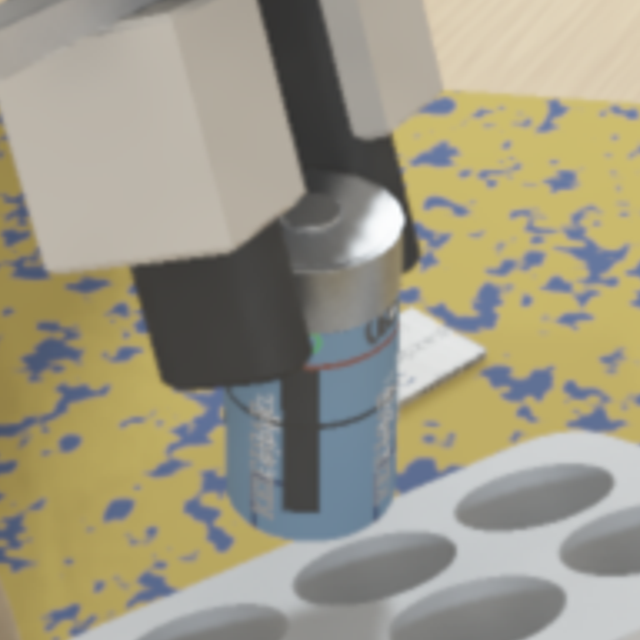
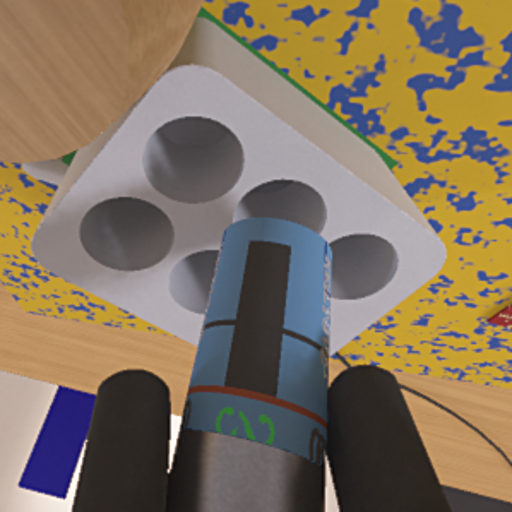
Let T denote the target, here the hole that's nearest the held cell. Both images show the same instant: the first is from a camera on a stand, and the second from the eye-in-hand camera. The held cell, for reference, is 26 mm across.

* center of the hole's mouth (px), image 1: (374, 567)
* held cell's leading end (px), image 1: (310, 486)
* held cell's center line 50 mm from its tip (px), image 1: (310, 217)
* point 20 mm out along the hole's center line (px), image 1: (343, 449)
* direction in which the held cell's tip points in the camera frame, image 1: [0.01, 0.81, 0.59]
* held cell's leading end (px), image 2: (276, 246)
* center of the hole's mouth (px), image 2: (280, 218)
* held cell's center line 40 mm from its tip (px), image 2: (249, 458)
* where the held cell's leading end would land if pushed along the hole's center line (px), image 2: (266, 204)
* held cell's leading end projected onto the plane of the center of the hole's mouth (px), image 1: (335, 580)
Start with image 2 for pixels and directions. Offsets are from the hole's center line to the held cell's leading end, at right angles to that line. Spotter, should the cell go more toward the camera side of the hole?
No
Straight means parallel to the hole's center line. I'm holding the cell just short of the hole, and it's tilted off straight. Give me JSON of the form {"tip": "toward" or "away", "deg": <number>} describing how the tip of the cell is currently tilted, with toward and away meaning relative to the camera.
{"tip": "toward", "deg": 17}
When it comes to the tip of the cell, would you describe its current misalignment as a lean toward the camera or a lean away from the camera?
Toward
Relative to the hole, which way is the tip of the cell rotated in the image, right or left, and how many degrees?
Right, 19 degrees
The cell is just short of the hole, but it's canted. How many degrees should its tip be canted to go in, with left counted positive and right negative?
+19°
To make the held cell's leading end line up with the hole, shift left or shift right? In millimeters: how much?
right, 2.7 mm
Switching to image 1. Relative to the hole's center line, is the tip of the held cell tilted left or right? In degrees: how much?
left, 11°
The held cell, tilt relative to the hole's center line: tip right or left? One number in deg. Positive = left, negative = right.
+11
